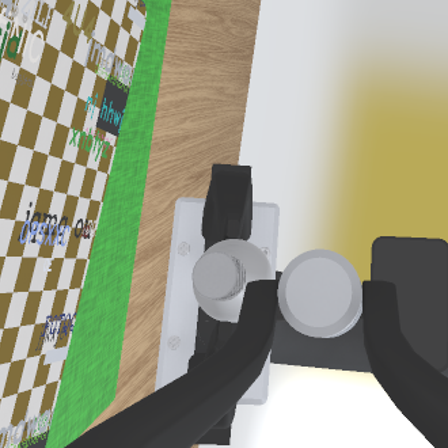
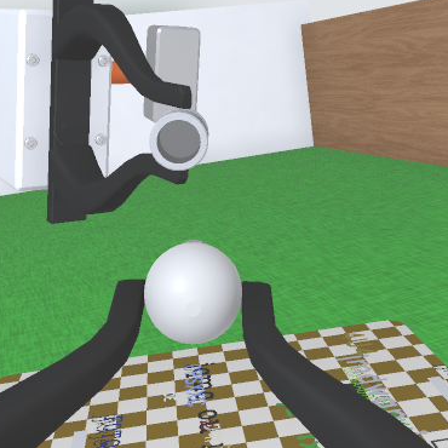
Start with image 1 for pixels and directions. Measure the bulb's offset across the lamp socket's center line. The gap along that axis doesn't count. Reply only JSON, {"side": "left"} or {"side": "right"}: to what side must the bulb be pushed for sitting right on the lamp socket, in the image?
{"side": "right"}

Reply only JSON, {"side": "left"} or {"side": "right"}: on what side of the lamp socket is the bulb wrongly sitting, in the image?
{"side": "left"}

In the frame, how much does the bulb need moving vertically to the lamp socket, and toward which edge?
6.4 mm, toward the bottom edge

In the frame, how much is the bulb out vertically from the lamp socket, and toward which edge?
6.4 mm, toward the top edge
